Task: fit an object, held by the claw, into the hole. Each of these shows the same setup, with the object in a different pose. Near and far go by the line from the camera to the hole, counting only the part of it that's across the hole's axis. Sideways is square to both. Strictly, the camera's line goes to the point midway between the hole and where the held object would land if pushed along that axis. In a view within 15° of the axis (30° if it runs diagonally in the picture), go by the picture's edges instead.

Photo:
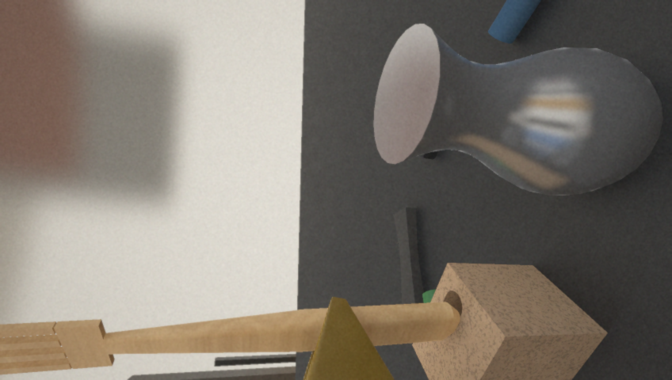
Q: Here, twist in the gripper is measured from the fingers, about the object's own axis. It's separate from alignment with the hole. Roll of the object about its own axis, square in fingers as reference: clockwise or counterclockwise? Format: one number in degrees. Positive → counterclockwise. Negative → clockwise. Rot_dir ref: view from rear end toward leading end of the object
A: 0
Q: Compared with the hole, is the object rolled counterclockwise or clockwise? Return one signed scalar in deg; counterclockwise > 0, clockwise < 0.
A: -6
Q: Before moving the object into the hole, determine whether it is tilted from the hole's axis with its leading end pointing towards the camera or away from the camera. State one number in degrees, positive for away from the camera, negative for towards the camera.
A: -4

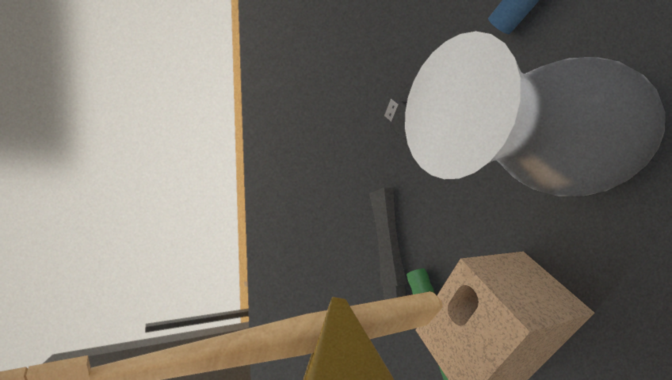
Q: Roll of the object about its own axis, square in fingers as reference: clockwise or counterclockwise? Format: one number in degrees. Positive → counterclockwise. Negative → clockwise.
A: -5
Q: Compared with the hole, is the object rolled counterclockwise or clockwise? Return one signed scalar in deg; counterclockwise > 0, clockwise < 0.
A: -5
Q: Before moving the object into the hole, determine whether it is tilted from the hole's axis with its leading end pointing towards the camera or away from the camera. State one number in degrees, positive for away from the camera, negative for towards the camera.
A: -1

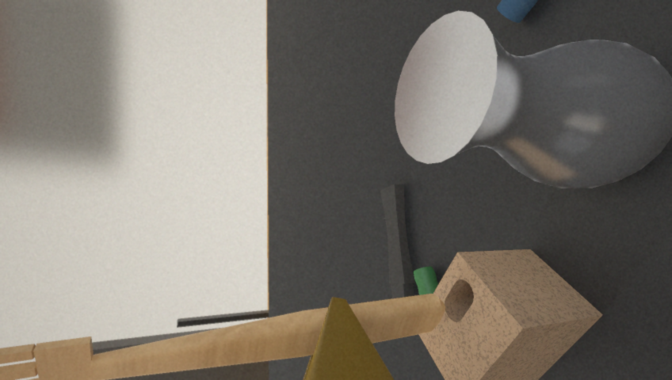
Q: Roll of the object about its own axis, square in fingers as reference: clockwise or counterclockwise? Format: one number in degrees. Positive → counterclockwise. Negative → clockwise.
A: 8
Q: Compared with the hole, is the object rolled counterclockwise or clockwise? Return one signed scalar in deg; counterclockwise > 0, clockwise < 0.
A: 8
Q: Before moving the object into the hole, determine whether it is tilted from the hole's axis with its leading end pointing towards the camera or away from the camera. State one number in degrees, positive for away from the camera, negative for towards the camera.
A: 1

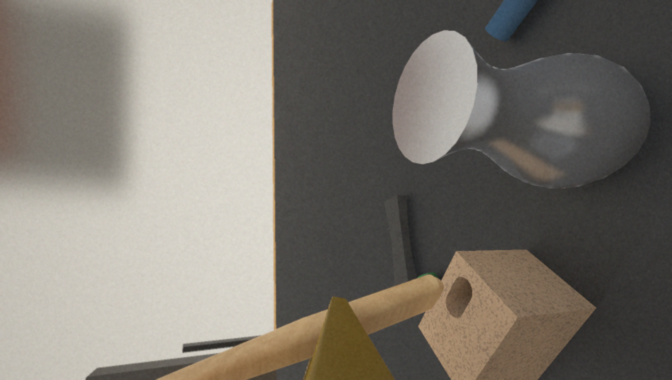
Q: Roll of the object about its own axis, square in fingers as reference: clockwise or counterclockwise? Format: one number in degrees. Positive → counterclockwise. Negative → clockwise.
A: 1
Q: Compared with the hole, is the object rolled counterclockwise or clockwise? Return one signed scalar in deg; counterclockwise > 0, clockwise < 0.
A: -4

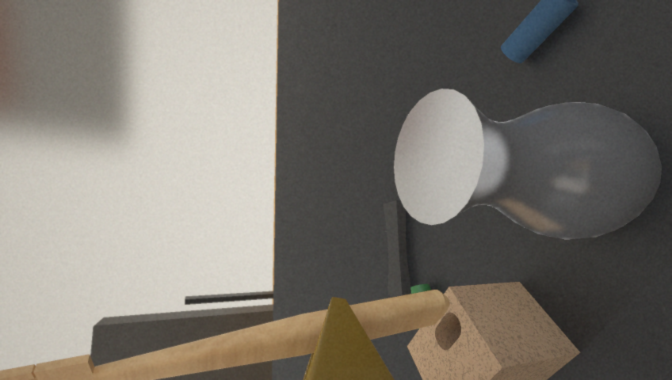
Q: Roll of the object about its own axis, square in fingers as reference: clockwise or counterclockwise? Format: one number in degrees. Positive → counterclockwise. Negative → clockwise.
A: -2
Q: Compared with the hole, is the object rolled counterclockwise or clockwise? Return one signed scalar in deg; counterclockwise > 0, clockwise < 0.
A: 1

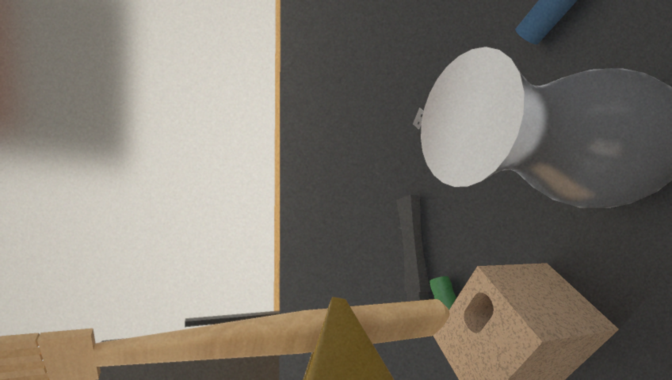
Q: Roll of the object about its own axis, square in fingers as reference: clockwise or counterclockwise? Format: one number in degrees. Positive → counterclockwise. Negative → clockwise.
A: 0
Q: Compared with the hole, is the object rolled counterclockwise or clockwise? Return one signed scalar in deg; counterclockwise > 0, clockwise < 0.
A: 0
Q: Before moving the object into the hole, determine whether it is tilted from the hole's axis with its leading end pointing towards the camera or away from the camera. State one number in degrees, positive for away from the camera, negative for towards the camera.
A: 0

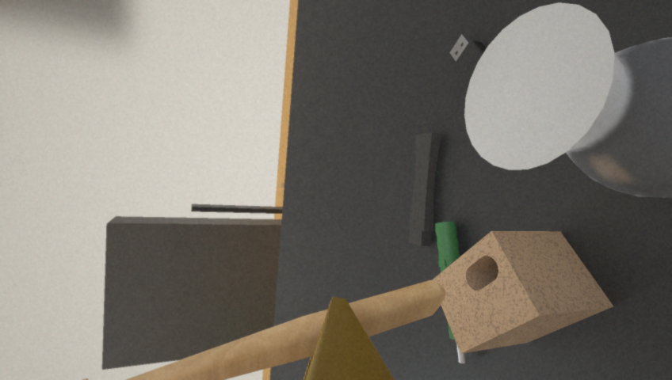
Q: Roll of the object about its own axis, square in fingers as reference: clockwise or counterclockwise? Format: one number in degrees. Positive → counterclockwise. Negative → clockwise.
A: 0
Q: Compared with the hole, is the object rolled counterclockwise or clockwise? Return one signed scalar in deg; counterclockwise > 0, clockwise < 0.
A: 17
